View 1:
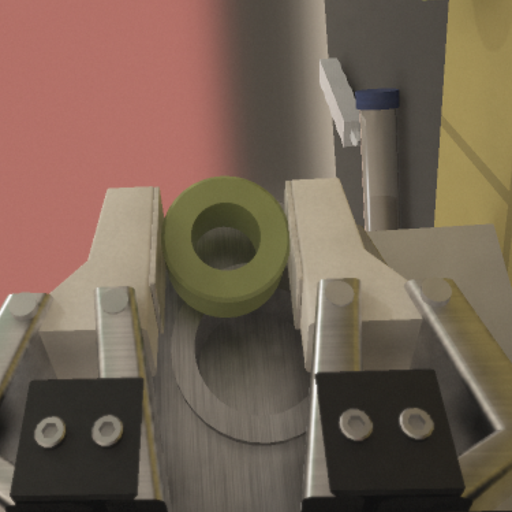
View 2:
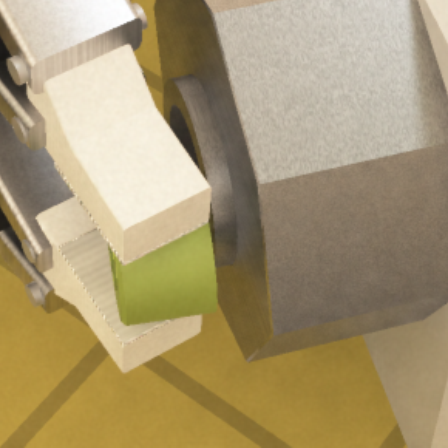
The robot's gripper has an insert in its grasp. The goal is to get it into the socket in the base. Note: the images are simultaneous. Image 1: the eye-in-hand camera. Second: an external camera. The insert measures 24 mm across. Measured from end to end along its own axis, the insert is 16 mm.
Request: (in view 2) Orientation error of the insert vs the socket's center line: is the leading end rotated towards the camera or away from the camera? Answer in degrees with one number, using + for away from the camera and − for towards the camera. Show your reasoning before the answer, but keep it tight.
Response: Leading end at (204, 239)
10 mm back along its center line: (144, 248)
If it were straight, that would be at (146, 252)
The difference has a component of 0.6 px away from the camera
At about 0.81 px/mm, that's 0.6 / 0.81 = 0.7 mm
Its back end leans asin(0.7 / 10) = 4° that way, so its leading end points towards the camera
Answer: -4
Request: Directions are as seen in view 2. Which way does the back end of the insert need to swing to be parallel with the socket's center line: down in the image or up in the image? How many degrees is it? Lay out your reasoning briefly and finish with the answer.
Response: Leading end at (204, 239)
10 mm back along its center line: (144, 248)
If it were straight, that would be at (146, 252)
The difference has a component of 4.4 px up in the image
At about 6.11 px/mm, that's 4.4 / 6.11 = 0.7 mm
Its back end leans asin(0.7 / 10) = 4° that way, so its leading end points down in the image
Answer: 4° down
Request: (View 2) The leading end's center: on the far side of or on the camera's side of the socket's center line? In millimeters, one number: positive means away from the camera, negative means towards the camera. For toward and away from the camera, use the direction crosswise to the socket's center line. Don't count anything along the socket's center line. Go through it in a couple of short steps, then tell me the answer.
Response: View 2: leading end at (204, 239), socket at (188, 173)
View 1: leading end at (224, 257), socket at (258, 346)
Let g be the gap along the axis, d the offset away from view 2's camera, and s the offset downward in view 2
s ≈ 11.5 mm
In view 2 it looks -0.3 mm out along the axis: 0.99 g + 0.17 d = -0.3
In view 1 it looks -8.8 mm across the axis (right is positive): 0.92 d + 0.39 s = -8.8
Solving: g = 2.2 mm, d = -14.4 mm
Answer: -14.4
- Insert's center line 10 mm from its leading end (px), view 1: (225, 244)
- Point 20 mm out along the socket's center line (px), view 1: (262, 317)
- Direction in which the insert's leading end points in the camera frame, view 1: [0.04, 0.42, 0.91]
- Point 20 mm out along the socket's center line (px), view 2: (77, 197)
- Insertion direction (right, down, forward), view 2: [0.96, -0.19, 0.18]
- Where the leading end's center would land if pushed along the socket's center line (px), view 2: (216, 236)
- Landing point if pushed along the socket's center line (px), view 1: (224, 261)
